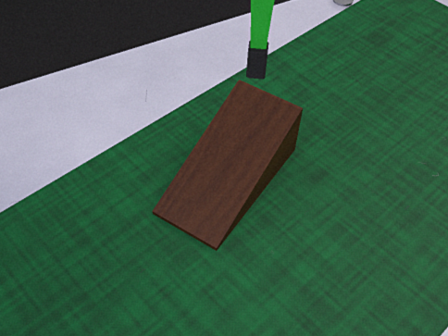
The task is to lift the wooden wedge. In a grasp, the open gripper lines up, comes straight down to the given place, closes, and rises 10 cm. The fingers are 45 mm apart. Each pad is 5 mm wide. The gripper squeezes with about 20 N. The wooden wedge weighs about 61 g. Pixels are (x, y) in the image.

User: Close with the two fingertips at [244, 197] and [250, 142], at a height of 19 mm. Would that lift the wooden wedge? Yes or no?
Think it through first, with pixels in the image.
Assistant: Way in: a finger hits the wooden wedge at [258, 117].
Answer: No
